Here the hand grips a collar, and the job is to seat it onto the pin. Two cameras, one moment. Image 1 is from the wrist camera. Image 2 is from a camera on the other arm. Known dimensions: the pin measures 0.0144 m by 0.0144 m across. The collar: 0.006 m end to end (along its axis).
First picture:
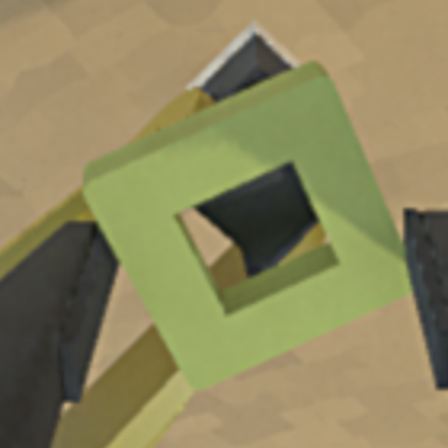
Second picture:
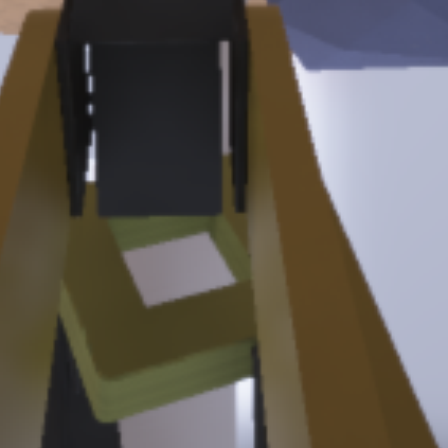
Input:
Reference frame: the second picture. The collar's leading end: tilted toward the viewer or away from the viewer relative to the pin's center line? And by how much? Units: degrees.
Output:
Toward, 4 degrees
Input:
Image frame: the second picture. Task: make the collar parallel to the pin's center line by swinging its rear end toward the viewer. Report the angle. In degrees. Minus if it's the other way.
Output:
4
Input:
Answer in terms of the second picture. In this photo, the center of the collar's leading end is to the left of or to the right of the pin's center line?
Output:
Right
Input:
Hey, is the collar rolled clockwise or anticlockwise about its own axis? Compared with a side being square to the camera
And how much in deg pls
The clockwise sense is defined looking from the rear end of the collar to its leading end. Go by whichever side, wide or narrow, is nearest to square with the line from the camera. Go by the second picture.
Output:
Clockwise, 27 degrees
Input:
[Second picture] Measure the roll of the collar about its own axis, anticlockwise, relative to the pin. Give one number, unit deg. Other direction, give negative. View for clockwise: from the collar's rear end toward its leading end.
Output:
-22
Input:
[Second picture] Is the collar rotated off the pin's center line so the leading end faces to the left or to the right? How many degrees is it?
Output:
Right, 6 degrees
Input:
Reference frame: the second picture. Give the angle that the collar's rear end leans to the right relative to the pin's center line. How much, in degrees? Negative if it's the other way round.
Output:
-6
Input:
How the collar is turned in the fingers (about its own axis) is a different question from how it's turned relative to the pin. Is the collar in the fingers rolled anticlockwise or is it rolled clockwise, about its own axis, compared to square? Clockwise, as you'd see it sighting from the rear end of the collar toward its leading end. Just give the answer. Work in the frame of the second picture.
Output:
Anticlockwise
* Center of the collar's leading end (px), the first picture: (251, 217)
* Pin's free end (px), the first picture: (261, 199)
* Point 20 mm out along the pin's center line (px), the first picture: (264, 265)
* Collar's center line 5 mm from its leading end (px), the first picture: (257, 235)
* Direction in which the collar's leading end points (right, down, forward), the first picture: [-0.19, -0.37, 0.91]
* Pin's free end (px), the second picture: (161, 178)
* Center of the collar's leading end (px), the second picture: (181, 246)
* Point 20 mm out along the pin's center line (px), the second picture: (165, 310)
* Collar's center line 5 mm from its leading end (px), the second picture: (178, 277)
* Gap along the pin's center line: 10.4 mm
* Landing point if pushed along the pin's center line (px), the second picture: (180, 176)
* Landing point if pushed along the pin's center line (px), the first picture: (250, 186)
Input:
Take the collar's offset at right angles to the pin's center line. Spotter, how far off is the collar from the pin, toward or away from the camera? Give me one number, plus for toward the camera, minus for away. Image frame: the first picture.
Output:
+1.9 mm
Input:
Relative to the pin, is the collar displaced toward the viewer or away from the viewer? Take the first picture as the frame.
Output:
Toward the viewer
